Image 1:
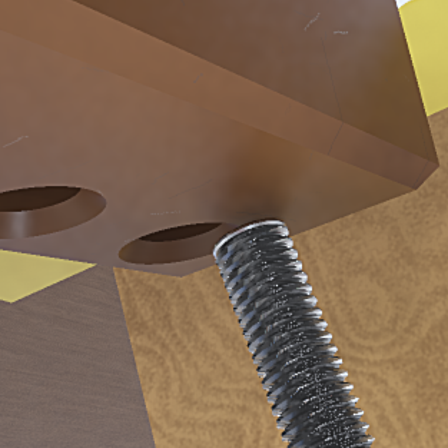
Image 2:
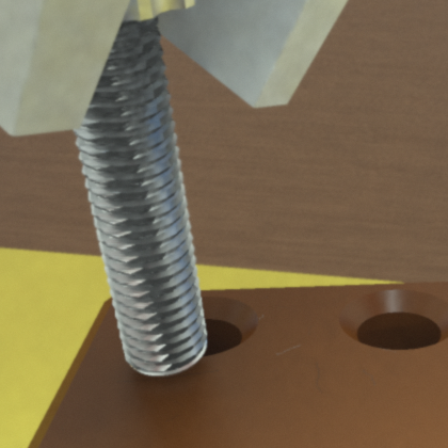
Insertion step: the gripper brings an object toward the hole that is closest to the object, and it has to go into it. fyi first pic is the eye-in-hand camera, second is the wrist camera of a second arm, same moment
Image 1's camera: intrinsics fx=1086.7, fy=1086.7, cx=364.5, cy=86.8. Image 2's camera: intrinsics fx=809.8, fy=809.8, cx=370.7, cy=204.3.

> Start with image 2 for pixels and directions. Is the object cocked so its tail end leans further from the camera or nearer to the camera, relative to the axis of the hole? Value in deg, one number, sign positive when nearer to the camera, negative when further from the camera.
11
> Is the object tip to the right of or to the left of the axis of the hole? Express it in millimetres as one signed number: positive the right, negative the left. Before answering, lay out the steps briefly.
Tip at [167, 350], hole at [197, 325]
Gap along the axis ≈ 1.2 mm
Pushed straight in, it lands at [168, 360]
Its miss has a component of 32.6 px to the left
Scale that way ≈ 10.13 px/mm
Offset = 32.6 / 10.13 = 3.2 mm
Answer: -3.2
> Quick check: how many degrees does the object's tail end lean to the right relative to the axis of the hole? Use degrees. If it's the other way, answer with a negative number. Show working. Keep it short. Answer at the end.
Tip at [167, 350]
30 mm back along its center line: [112, 63]
If it were straight, that would be at [129, 41]
The difference has a component of 16.6 px to the left
At about 12.95 px/mm, that's 16.6 / 12.95 = 1.3 mm
Its tail end leans asin(1.3 / 30) = 2° that way, so its tip points to the right
Answer: -2
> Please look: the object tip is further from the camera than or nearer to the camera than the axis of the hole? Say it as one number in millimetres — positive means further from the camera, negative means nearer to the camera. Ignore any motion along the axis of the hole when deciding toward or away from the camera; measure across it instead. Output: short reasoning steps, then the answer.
Image 2: tip at [167, 350], hole at [197, 325]
Image 1: tip at [248, 237], hole at [182, 244]
Let g be the gap along the axis, d the offset away from image 2's camera, and s the offset to the right in image 2
s ≈ -3.2 mm
In image 2 it looks -2.0 mm out along the axis: 0.87 g + 0.49 d + 0.01 s = -2.0
In image 1 it looks 6.5 mm across the axis (right is positive): -0.68 d - 0.73 s = 6.5
Solving: g = 1.2 mm, d = -6.1 mm
Answer: -6.1
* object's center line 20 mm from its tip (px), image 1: [323, 427]
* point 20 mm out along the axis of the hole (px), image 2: [178, 144]
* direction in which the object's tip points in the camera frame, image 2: [0.00, 0.83, 0.55]
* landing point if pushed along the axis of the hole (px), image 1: [246, 226]
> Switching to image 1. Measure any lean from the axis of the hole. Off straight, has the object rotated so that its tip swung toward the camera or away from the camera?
Away from the camera
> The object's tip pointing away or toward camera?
away
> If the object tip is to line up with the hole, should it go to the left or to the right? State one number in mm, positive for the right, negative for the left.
-6.5
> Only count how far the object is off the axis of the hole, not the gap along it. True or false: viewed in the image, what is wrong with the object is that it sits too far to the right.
True
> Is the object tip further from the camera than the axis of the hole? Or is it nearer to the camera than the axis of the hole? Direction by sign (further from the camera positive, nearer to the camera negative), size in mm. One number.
-2.0
